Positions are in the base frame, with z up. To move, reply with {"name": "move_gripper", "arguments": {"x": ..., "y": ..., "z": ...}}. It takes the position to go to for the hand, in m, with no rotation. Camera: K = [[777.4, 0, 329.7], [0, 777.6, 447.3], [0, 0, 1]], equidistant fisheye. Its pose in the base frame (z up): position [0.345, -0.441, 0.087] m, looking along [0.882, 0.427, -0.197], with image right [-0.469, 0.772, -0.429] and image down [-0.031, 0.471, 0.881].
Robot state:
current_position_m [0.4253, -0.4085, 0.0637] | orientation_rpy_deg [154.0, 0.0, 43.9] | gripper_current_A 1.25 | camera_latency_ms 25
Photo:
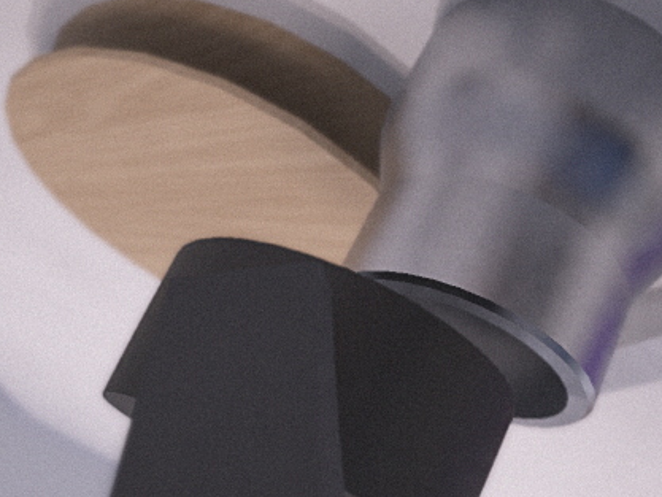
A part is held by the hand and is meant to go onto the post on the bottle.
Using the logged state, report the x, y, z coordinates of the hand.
[0.4253, -0.4085, 0.0637]

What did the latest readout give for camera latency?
25 ms

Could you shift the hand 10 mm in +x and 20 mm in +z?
{"name": "move_gripper", "arguments": {"x": 0.4353, "y": -0.4085, "z": 0.0837}}
